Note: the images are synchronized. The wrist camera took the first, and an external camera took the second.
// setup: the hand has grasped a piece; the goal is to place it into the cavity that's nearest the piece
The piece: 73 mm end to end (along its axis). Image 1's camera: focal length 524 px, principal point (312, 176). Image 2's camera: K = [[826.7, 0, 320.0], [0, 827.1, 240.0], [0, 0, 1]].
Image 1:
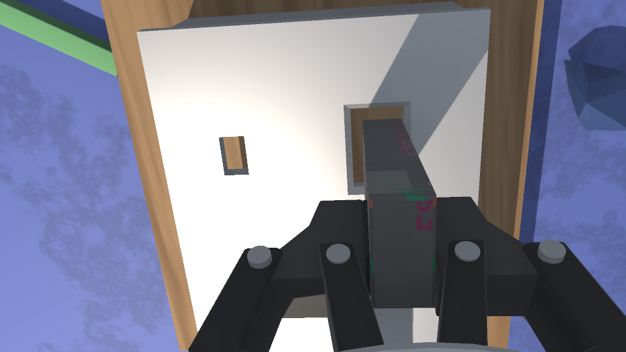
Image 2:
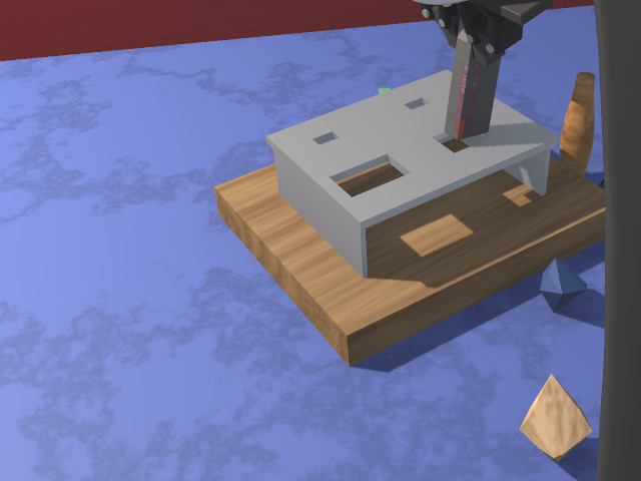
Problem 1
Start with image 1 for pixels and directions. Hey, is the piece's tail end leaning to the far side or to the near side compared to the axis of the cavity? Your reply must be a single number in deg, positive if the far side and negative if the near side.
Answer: -7
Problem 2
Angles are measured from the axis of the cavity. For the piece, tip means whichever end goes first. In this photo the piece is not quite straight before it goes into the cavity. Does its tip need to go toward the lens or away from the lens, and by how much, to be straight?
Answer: Toward the lens, 7°
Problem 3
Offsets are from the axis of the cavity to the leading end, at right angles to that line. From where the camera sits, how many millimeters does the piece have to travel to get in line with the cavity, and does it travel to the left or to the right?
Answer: 1.1 mm, to the left
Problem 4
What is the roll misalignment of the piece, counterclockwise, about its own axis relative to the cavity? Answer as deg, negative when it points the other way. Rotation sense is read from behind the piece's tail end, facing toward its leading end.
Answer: 0
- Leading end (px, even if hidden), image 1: (382, 154)
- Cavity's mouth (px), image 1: (378, 150)
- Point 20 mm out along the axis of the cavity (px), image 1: (381, 176)
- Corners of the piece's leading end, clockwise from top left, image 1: (364, 121), (398, 120), (399, 185), (366, 186)
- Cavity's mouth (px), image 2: (465, 136)
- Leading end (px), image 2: (466, 132)
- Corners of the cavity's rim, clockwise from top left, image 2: (436, 137), (474, 122), (493, 134), (454, 150)
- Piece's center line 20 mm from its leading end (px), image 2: (471, 100)
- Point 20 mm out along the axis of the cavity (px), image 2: (466, 105)
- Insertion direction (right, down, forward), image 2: [0.08, 0.78, 0.63]
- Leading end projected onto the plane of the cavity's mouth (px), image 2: (465, 137)
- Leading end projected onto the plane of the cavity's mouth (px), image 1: (381, 150)
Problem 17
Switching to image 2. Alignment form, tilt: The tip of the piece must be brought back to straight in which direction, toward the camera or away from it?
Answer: The tip must be brought back 5° away from the camera.
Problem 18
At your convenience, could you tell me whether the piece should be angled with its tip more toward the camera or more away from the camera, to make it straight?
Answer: Away
